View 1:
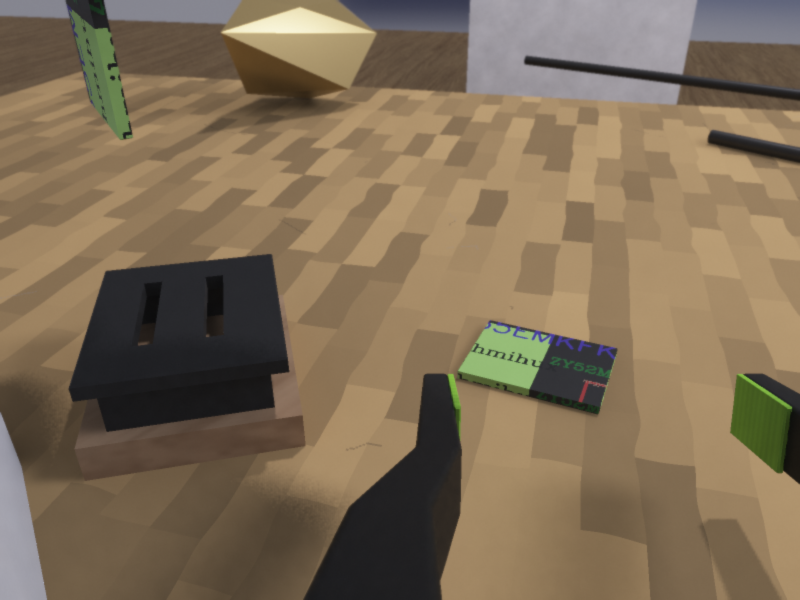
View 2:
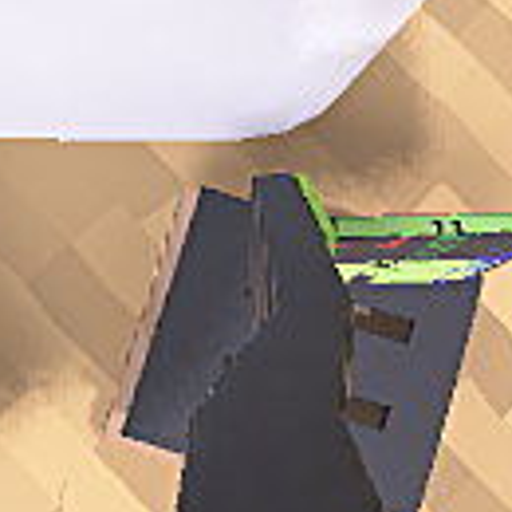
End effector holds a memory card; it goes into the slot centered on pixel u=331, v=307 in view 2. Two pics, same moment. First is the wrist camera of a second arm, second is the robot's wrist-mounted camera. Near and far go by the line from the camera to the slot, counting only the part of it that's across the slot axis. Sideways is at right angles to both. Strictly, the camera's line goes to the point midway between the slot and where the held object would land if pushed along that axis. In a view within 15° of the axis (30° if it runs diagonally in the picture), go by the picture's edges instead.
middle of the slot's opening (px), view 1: (148, 311)
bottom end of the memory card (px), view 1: (110, 119)
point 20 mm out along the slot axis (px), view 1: (128, 223)
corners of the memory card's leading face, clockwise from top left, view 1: (90, 102), (102, 101), (133, 138), (119, 140)
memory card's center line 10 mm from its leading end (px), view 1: (96, 59)
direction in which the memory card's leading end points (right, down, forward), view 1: [0.00, 0.84, 0.54]
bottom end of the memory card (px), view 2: (369, 274)
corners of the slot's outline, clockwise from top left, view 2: (253, 268), (415, 320), (408, 345), (245, 293)
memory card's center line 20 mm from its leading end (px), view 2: (414, 246)
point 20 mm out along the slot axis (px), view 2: (367, 292)
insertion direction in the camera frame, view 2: [-0.04, 0.30, 0.95]
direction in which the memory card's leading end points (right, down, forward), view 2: [0.00, 0.32, 0.95]
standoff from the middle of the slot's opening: 4.1 cm
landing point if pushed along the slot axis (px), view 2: (294, 308)
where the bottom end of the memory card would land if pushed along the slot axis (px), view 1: (155, 323)

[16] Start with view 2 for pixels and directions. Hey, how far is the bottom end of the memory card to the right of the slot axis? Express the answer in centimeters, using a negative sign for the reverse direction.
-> -0.6

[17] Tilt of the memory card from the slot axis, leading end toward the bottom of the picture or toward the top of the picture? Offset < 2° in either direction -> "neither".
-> neither

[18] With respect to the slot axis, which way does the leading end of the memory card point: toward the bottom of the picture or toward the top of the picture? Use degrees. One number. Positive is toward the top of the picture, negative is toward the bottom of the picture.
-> -0.8

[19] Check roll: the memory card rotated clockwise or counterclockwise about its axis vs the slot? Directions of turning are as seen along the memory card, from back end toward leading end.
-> counterclockwise

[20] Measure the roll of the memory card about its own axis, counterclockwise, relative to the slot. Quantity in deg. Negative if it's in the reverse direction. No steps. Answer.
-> 18.6

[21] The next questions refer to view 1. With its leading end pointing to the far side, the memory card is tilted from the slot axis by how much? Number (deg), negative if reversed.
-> 2.4

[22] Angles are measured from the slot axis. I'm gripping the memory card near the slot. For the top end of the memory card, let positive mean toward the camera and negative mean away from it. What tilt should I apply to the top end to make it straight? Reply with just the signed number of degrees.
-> -2.4
